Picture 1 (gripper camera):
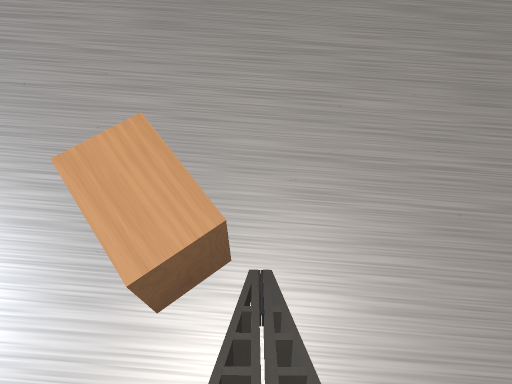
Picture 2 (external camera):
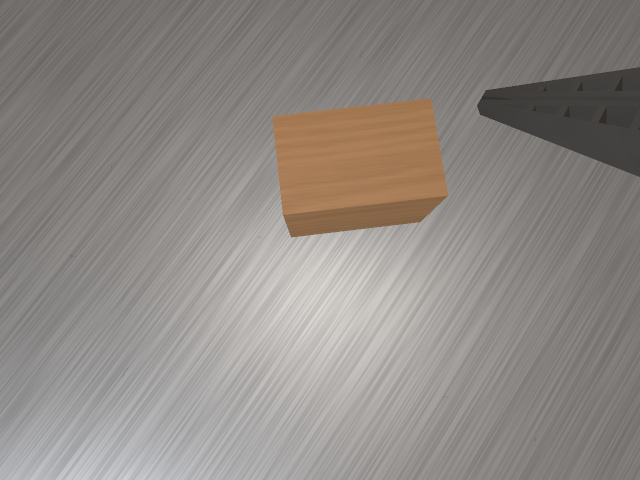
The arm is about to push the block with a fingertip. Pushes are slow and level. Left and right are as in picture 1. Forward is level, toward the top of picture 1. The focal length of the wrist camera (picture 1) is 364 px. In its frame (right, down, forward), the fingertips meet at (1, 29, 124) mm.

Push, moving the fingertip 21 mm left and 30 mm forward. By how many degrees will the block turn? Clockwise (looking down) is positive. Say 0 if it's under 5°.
-15
